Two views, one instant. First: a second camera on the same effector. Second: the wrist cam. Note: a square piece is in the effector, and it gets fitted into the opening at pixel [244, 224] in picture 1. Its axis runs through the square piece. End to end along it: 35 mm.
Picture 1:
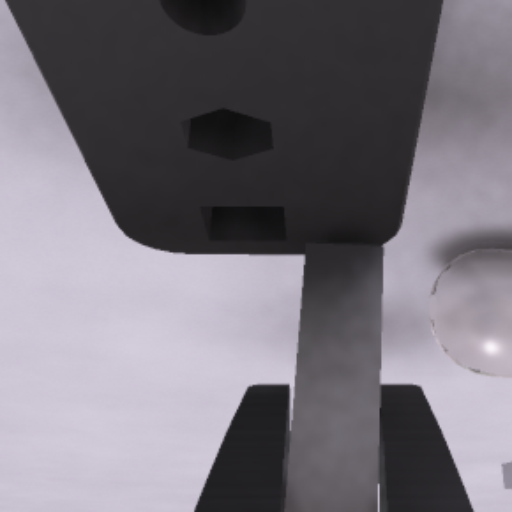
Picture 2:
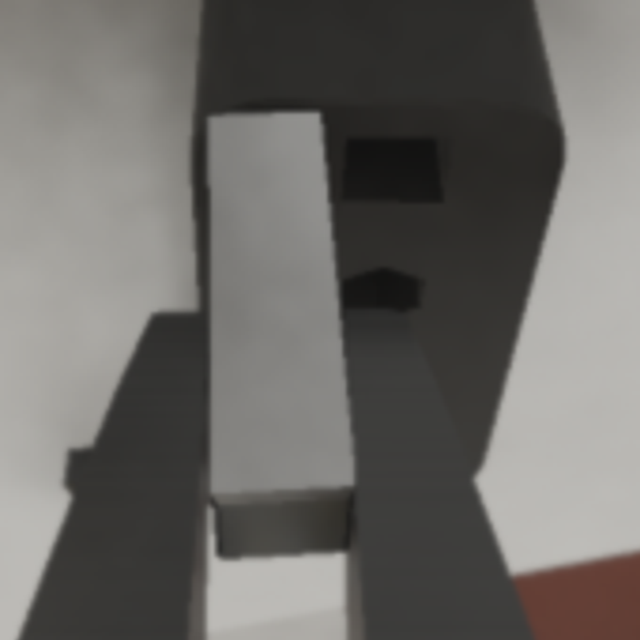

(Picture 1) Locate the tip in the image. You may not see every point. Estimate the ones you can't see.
(344, 255)
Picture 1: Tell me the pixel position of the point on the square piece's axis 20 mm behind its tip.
(336, 409)
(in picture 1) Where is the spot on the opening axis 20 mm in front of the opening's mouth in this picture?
(233, 381)
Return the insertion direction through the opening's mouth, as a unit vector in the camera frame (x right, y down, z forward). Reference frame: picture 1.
[-0.01, -0.82, 0.57]
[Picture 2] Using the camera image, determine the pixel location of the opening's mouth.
(396, 170)
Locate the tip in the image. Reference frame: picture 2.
(264, 144)
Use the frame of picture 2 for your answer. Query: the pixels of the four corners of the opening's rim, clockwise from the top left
(346, 136), (454, 137), (443, 202), (341, 201)
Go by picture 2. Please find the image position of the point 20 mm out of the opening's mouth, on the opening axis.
(412, 359)
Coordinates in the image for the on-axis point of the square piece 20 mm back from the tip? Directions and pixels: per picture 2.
(274, 337)
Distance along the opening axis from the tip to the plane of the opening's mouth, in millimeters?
1.7 mm
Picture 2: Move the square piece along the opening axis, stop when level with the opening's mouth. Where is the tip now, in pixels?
(265, 131)
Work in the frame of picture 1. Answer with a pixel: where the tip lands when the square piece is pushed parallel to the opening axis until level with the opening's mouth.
(344, 243)
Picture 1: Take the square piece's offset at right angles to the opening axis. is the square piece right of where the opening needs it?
yes
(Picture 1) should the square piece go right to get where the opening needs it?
no
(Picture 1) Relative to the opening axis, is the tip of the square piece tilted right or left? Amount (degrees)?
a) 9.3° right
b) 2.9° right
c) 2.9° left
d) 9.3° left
b
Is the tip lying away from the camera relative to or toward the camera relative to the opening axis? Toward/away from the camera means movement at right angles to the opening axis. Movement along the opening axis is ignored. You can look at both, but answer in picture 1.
away
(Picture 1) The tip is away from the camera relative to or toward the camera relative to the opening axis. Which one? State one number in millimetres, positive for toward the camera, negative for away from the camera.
-5.5
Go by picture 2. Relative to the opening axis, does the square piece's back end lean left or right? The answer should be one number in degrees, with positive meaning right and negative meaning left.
3.0
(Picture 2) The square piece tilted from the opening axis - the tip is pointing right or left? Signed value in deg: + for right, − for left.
-3.0
